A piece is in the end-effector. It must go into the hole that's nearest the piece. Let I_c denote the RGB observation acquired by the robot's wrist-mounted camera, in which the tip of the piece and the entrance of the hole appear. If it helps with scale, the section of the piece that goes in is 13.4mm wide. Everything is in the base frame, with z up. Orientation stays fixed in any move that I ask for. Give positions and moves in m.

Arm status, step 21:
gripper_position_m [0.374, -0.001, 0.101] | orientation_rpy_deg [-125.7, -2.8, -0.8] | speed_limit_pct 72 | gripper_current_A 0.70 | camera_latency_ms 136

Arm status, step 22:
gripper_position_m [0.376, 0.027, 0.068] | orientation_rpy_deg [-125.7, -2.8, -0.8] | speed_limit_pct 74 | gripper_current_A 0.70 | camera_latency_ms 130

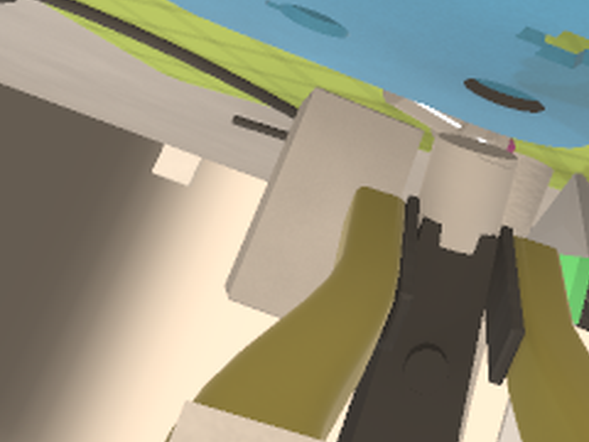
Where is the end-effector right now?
[0.376, 0.027, 0.068]

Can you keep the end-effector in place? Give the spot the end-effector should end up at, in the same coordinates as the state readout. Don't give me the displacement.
[0.376, 0.027, 0.068]

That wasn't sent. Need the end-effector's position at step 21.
[0.374, -0.001, 0.101]
